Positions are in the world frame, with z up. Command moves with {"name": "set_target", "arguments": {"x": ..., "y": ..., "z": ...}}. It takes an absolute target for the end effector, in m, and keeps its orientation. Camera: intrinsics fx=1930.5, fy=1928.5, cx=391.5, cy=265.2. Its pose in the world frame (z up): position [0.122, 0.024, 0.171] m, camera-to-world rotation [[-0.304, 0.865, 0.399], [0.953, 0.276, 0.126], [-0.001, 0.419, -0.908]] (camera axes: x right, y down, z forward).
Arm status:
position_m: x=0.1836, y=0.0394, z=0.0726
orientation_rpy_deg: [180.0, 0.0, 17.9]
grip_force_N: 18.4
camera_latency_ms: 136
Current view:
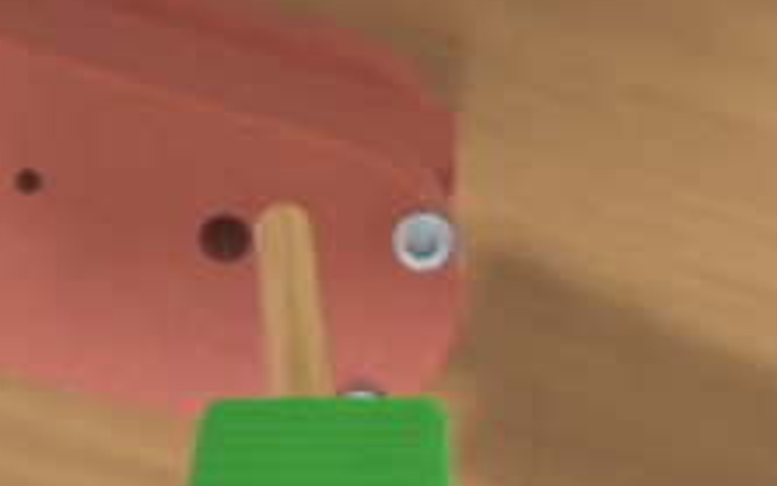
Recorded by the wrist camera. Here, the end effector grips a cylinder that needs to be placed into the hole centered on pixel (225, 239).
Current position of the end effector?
x=0.1836, y=0.0394, z=0.0726

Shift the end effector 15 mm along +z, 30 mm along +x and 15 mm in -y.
{"name": "set_target", "arguments": {"x": 0.2136, "y": 0.0244, "z": 0.0876}}

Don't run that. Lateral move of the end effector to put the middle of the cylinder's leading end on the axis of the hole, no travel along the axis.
{"name": "set_target", "arguments": {"x": 0.1903, "y": 0.0360, "z": 0.0726}}
